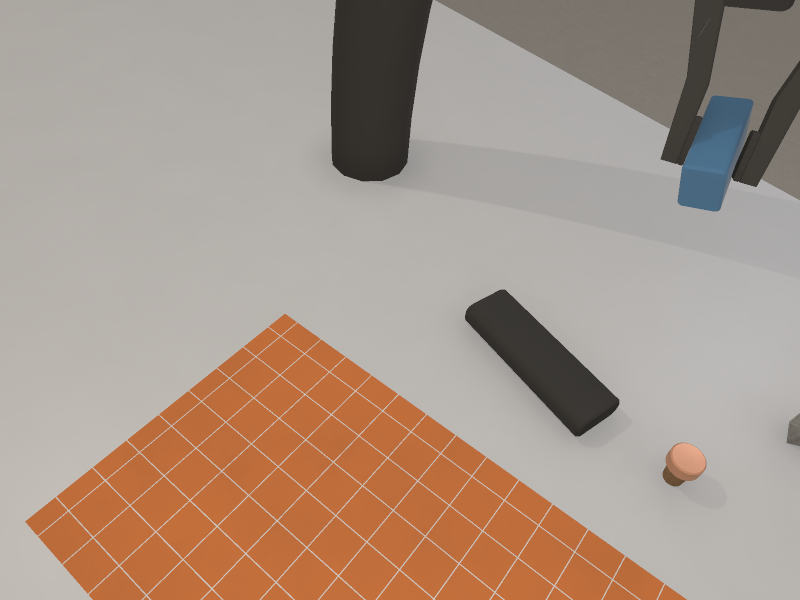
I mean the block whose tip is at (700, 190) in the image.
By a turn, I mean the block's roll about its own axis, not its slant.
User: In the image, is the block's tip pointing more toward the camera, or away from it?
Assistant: toward

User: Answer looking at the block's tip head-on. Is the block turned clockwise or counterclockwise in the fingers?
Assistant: counterclockwise
